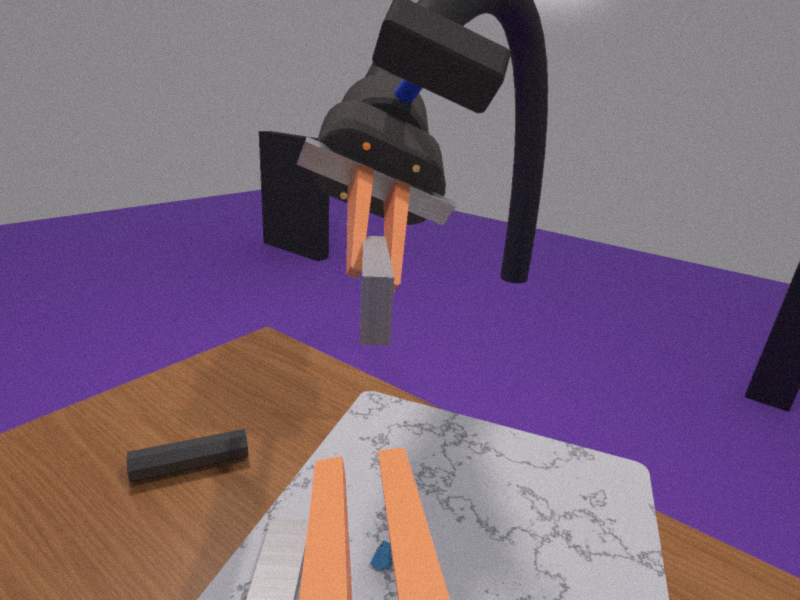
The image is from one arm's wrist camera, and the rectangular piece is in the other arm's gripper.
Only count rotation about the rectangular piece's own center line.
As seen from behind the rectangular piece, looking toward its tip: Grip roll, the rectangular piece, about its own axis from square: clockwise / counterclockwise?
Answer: clockwise
